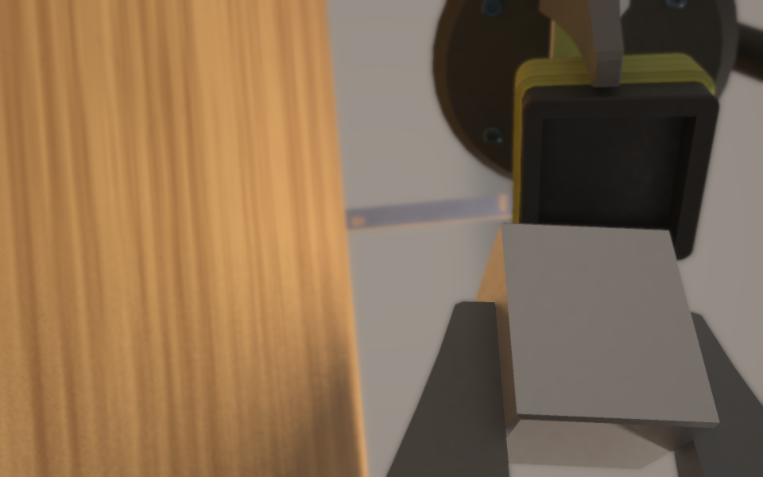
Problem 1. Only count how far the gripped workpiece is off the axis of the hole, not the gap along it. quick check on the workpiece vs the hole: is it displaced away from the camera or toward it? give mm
away from the camera, 3 mm

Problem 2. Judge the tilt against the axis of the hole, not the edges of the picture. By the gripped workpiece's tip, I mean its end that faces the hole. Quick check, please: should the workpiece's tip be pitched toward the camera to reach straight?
No

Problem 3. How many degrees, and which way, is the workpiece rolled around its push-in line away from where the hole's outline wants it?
10° clockwise.

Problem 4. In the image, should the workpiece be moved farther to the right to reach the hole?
Yes
